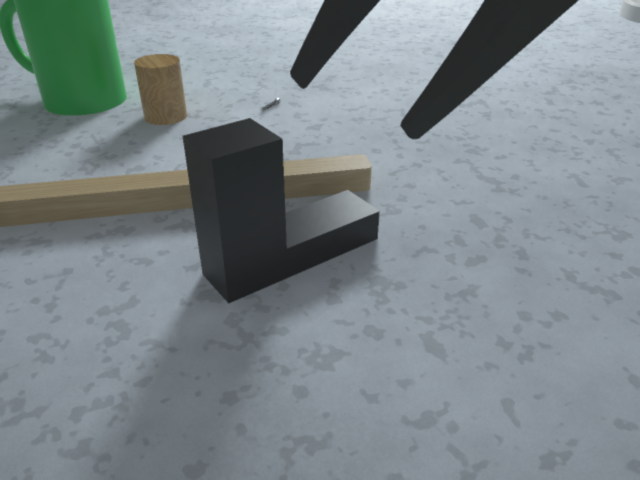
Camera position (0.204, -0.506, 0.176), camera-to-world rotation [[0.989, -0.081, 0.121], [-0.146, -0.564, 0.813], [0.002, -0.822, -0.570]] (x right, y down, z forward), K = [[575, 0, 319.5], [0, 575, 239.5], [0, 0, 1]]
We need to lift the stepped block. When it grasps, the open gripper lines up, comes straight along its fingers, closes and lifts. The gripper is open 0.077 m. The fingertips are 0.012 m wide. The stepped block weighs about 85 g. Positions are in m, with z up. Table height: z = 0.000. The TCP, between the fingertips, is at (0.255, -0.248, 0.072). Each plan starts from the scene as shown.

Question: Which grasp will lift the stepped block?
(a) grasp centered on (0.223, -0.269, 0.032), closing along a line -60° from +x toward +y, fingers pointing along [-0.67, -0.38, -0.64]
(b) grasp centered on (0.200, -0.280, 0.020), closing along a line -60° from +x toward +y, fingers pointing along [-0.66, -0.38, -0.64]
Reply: (b)

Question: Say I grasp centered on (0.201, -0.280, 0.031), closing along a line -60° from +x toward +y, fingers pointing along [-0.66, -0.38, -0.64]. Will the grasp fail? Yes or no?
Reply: No

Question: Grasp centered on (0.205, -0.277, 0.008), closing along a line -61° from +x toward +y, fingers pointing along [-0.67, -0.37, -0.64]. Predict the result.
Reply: It's held firmly, and lifts cleanly.

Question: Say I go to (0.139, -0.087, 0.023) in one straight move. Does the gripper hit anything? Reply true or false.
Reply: true

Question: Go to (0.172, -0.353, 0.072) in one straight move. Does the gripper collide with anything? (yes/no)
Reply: yes

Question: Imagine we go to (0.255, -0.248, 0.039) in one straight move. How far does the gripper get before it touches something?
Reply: All the way

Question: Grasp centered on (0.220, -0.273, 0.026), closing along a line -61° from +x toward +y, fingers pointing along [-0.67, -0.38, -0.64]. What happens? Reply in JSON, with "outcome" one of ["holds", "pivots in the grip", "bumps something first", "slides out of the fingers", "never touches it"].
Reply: {"outcome": "never touches it"}

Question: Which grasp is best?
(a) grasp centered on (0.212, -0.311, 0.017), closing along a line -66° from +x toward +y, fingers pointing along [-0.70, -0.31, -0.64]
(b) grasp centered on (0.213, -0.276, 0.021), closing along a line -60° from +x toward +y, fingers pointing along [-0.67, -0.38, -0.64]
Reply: (b)

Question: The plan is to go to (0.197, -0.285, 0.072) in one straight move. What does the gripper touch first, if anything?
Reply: Nothing

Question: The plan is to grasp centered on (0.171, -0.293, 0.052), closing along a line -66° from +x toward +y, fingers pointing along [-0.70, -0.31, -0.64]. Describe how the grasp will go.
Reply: It's held firmly, and lifts cleanly.
